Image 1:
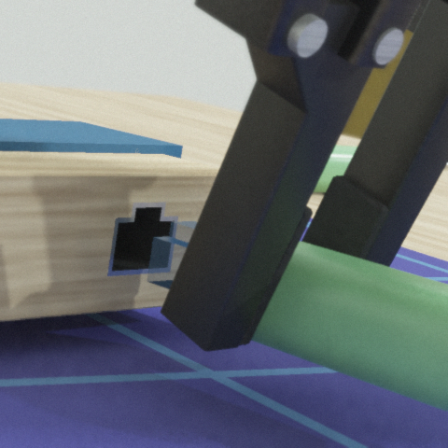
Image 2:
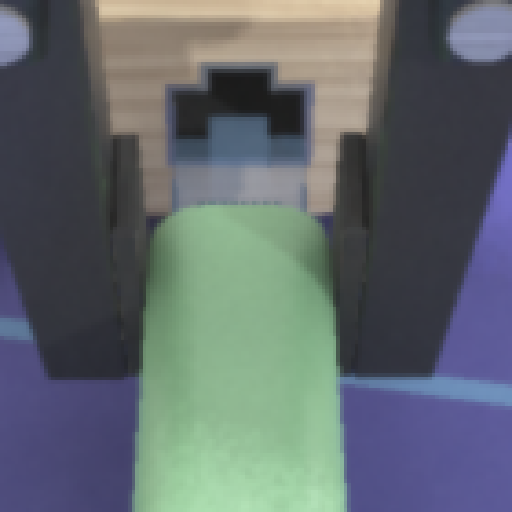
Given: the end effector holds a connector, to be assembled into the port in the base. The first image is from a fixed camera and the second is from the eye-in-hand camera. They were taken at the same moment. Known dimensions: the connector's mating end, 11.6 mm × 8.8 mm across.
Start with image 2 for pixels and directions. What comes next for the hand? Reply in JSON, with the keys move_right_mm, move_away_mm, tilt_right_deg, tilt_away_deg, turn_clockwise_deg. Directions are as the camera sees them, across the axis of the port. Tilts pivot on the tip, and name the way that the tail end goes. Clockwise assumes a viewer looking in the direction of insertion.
{"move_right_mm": 0.0, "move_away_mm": -0.3, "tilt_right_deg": 0, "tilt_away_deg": -1, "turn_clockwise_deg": 0}

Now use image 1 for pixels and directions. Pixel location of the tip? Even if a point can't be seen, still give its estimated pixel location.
(175, 257)

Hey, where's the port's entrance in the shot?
(143, 245)

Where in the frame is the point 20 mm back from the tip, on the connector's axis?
(283, 292)

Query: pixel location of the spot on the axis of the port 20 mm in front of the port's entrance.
(246, 277)

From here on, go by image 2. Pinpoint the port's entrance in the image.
(239, 125)

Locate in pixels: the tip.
(239, 168)

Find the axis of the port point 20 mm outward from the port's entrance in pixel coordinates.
(239, 253)

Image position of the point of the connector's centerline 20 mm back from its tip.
(239, 306)

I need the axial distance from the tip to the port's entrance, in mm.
7

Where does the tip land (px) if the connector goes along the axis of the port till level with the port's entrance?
(239, 128)

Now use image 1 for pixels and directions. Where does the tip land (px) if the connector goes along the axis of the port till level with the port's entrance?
(143, 247)

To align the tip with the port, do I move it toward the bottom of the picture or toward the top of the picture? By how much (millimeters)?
0 mm

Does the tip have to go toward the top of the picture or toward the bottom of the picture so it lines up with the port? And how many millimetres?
0 mm
